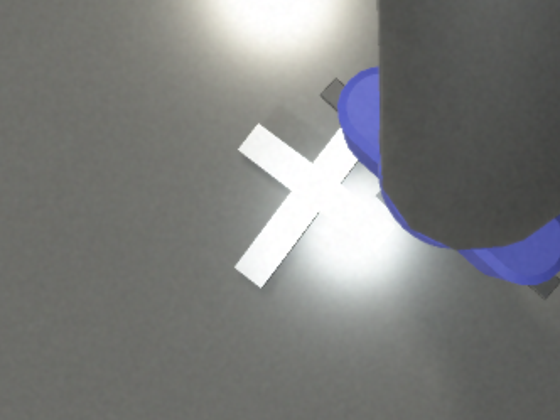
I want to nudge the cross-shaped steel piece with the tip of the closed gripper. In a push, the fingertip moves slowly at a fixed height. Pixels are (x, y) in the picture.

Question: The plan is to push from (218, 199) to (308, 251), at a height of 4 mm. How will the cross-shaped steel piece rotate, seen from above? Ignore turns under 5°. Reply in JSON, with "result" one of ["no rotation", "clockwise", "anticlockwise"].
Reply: {"result": "anticlockwise"}
